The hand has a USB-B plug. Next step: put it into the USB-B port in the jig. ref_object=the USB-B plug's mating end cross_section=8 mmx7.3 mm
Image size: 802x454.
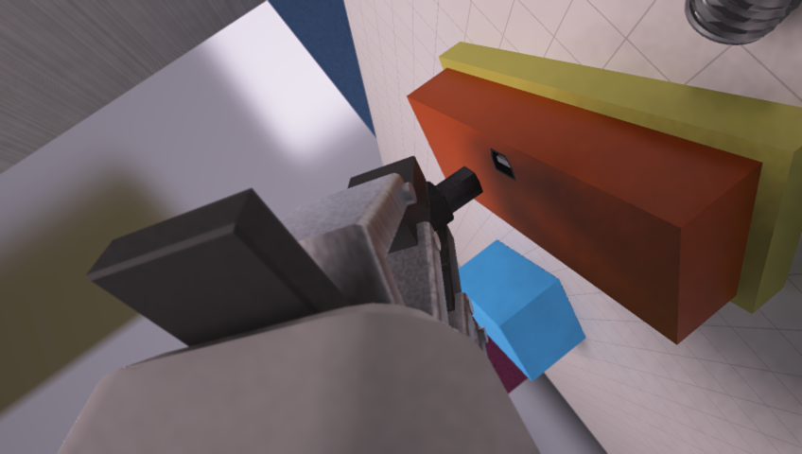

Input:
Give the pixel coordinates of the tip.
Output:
(473,177)
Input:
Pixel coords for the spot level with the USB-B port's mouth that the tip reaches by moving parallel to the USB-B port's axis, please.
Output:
(498,159)
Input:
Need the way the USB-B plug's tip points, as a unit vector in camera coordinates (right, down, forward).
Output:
[0.82, -0.56, 0.09]
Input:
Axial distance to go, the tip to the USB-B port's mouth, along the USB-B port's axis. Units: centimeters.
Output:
1.01 cm
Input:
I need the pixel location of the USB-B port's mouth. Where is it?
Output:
(501,163)
